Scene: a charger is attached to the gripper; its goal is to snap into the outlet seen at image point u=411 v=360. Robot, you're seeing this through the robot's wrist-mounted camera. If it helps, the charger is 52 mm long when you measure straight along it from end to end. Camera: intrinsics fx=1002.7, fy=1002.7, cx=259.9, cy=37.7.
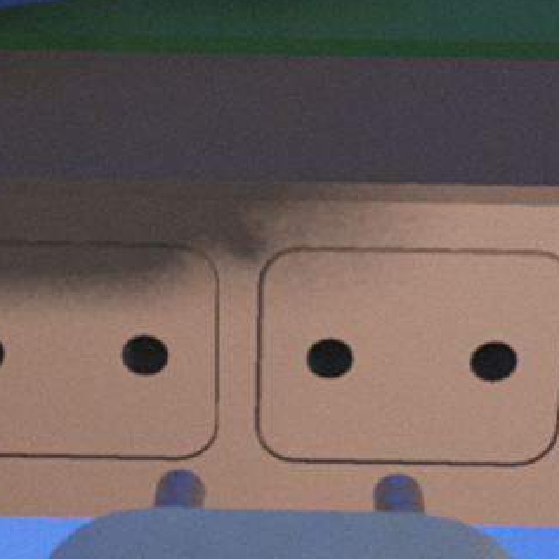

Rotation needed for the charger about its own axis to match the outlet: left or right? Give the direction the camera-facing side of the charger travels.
right
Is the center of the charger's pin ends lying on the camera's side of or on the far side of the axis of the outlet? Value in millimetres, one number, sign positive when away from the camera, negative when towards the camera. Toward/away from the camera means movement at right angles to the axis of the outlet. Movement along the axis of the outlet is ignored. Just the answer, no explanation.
-7.7
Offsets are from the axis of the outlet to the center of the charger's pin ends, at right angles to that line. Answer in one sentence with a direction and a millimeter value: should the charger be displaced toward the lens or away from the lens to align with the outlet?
It should be displaced 7.7 mm away from the lens.
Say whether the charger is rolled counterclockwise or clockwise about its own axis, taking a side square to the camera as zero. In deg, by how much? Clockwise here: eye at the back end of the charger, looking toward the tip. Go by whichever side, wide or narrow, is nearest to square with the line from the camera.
counterclockwise, 2°
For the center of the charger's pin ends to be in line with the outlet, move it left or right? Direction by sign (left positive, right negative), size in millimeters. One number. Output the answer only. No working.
-14.0
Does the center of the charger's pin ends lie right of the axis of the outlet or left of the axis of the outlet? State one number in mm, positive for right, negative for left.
-14.0
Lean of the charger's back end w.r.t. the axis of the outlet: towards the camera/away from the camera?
towards
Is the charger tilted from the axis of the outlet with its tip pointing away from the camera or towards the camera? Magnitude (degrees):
away, 6°
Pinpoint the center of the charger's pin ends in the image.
(288, 489)
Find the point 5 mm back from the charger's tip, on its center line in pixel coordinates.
(287, 527)
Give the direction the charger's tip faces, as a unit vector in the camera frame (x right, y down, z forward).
[0.04, -0.19, 0.98]
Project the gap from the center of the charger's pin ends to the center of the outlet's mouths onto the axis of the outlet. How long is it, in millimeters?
27.6 mm
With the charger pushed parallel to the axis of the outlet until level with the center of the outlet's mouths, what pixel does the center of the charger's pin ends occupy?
(283, 317)
